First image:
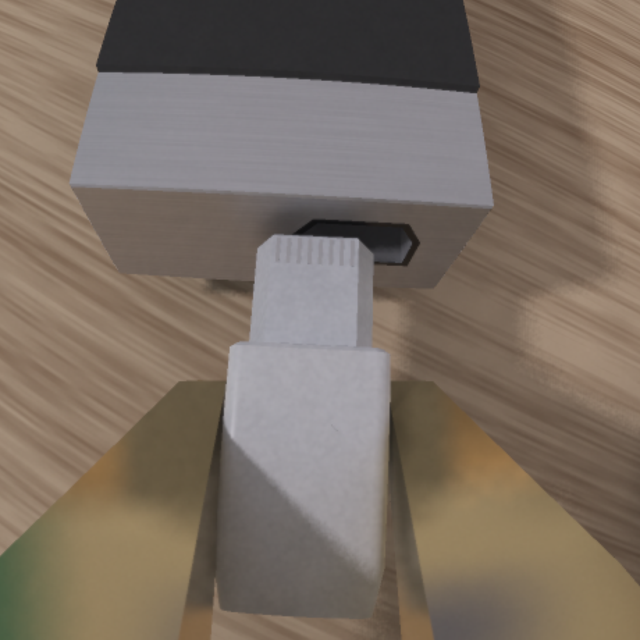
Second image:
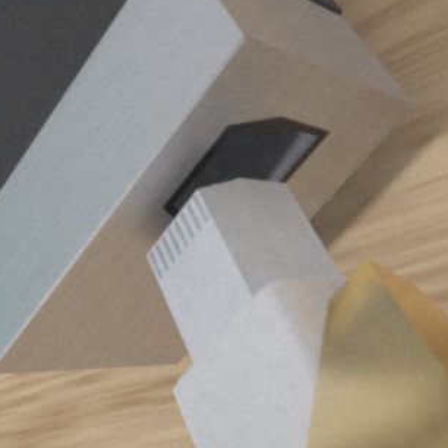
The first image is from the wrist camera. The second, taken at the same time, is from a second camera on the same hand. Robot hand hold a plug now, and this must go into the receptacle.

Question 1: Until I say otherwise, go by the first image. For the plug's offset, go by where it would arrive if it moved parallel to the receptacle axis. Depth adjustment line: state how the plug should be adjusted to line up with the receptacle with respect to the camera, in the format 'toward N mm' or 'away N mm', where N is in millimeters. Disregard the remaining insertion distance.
away 2.3 mm
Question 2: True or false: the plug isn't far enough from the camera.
True
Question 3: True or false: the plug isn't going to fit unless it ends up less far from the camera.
False
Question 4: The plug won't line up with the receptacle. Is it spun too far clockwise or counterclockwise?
It's spun 4° too far counterclockwise.
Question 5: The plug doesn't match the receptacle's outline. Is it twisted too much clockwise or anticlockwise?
anticlockwise
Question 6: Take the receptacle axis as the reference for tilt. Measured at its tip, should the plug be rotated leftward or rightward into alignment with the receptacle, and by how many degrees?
Leftward, 2°
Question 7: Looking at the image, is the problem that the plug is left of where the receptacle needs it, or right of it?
It's left of it.
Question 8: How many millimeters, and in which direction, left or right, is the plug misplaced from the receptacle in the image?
5.4 mm, left
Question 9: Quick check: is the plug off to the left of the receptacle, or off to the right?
It's off to the left.
